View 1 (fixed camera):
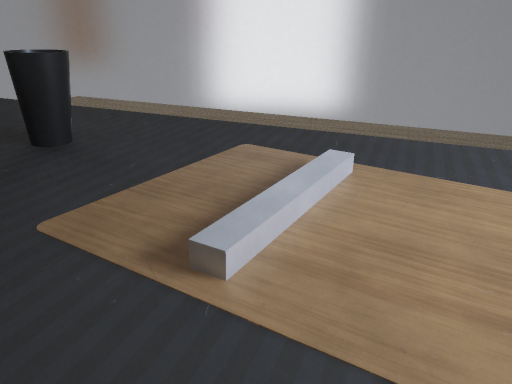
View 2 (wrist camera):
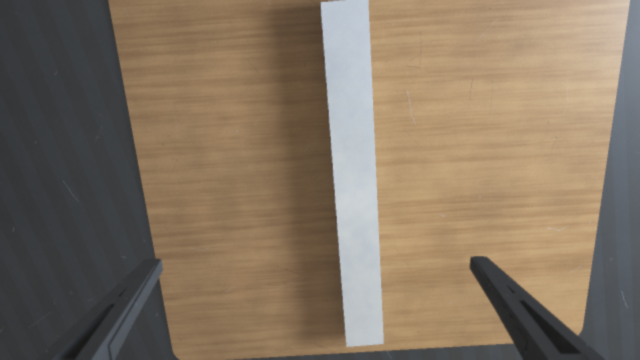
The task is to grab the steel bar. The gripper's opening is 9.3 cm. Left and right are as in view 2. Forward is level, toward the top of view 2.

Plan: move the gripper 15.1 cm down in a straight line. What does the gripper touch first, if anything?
Nothing
